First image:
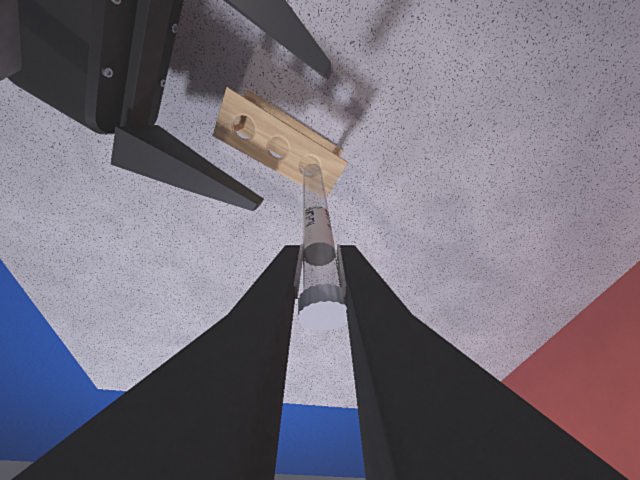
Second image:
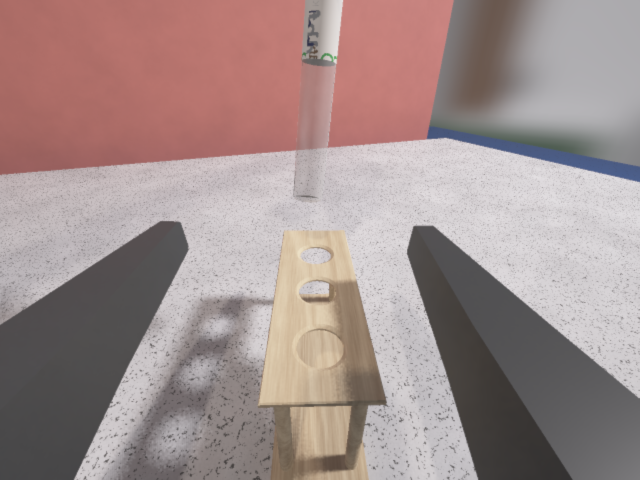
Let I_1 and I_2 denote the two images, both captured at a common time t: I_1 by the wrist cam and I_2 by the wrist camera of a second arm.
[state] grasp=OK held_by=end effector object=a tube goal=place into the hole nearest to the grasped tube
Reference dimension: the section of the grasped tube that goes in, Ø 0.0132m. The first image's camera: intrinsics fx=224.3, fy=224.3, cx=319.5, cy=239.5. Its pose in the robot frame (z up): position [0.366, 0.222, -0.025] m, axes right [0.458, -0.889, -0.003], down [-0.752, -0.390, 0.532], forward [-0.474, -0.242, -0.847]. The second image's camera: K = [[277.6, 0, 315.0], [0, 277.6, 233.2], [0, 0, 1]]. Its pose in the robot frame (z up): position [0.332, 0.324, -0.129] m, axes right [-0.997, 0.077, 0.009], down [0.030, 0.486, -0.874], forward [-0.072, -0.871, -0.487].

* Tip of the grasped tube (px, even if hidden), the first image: (312, 172)
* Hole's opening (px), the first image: (310, 166)
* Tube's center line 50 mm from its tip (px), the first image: (315, 213)
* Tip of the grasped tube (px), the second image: (307, 198)
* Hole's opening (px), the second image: (315, 253)
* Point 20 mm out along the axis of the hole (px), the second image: (316, 217)
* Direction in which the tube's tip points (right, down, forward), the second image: [-0.09, 0.92, 0.37]
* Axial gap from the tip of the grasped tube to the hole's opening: 28.8 mm
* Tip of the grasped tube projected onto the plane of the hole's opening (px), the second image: (307, 252)
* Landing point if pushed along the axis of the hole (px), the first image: (313, 162)
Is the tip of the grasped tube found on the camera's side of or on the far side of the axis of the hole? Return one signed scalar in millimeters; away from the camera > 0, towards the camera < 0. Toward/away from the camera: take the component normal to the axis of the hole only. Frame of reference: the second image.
1.0
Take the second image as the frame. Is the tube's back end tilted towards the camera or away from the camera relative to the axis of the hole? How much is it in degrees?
Away, 7°
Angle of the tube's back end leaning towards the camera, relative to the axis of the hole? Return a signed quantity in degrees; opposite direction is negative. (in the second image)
-7
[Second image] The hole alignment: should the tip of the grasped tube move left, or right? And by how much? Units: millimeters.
Right, 3.9 mm
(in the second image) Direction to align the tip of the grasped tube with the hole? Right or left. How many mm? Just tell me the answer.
Right, 3.9 mm
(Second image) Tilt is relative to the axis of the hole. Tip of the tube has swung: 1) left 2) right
1
